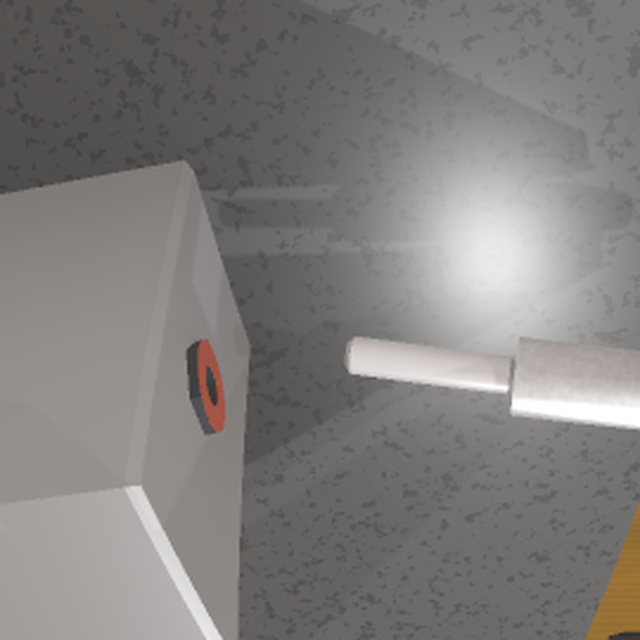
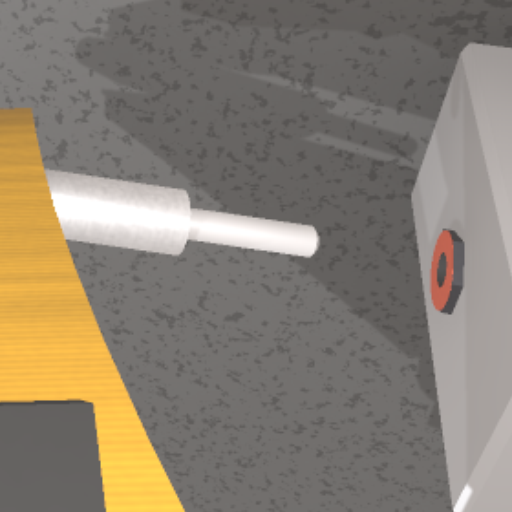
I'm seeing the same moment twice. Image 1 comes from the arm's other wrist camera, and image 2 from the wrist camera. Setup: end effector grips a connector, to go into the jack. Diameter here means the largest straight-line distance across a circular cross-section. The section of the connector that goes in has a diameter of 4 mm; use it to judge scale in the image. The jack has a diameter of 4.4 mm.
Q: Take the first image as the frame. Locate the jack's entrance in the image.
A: [211, 385]
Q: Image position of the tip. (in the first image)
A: [347, 354]
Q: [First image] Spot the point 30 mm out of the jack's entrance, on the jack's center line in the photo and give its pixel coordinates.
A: [485, 339]
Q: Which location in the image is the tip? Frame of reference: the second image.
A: [314, 242]
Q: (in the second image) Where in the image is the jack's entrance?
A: [442, 269]
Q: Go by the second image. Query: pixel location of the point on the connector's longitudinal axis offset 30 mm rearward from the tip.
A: [88, 208]
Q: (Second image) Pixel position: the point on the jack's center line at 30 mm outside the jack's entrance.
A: [197, 226]
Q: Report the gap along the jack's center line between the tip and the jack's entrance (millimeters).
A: 15.2 mm
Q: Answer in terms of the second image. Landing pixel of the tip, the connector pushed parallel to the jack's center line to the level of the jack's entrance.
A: [440, 264]
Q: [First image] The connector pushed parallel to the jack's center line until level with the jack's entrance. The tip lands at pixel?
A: [211, 376]
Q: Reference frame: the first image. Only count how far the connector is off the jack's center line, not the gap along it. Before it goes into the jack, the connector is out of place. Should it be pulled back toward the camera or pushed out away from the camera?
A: Pulled back
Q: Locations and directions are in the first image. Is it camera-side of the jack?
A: No.
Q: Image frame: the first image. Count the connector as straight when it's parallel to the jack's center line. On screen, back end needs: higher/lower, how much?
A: Higher, 17°
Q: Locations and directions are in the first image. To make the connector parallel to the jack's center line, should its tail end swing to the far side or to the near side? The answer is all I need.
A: far side
